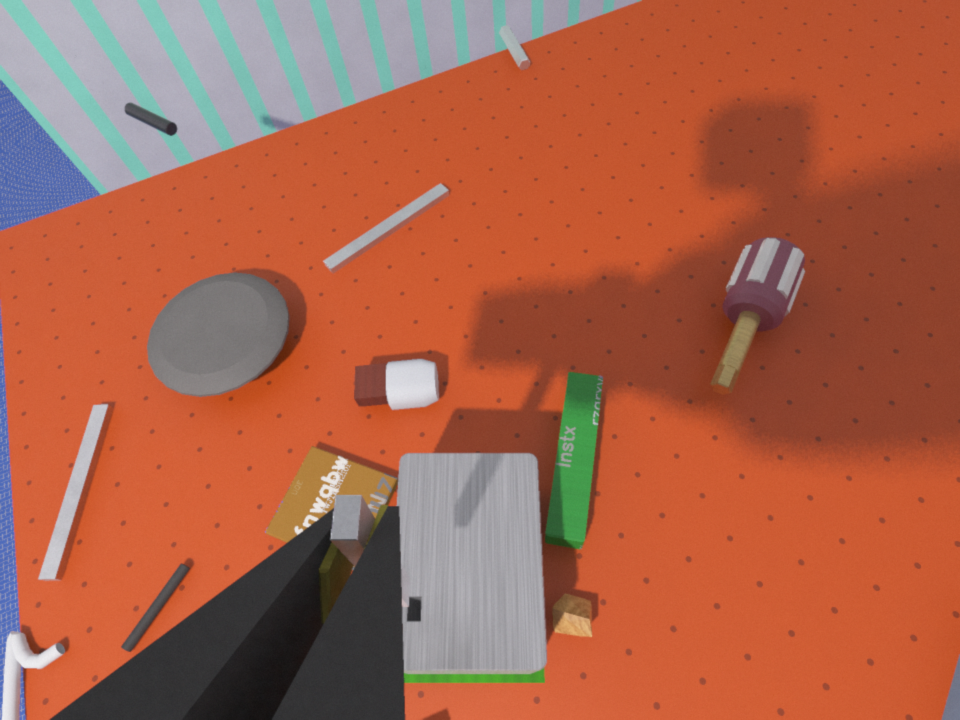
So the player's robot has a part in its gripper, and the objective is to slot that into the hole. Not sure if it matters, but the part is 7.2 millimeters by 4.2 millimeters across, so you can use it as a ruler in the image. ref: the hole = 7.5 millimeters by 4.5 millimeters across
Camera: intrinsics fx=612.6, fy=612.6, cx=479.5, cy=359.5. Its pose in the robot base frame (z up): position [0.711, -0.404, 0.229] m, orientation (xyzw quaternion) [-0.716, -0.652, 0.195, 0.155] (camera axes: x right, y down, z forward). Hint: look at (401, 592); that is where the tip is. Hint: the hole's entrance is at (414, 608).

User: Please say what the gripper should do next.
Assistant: It's lined up and straight, so guide it straight in.

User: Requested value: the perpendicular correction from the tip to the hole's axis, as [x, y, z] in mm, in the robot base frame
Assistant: [0.0, 0.0, 0.0]

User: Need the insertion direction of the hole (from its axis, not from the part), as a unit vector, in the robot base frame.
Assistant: [-0.01, -0.08, -1.00]

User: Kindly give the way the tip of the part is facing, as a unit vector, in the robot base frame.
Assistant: [0.00, -0.08, -1.00]

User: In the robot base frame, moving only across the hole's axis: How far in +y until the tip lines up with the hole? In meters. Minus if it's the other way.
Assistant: 0.0000
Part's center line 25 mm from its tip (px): (389, 576)
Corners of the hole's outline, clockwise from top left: (408, 596), (421, 596), (420, 621), (406, 621)
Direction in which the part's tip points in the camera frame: [0.00, 0.48, 0.87]

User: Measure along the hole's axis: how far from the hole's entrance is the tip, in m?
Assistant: Hard to tell from nearly end-on: roughly 0.0210 to 0.0430 m. A side view would help.
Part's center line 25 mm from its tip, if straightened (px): (389, 577)
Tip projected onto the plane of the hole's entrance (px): (414, 608)
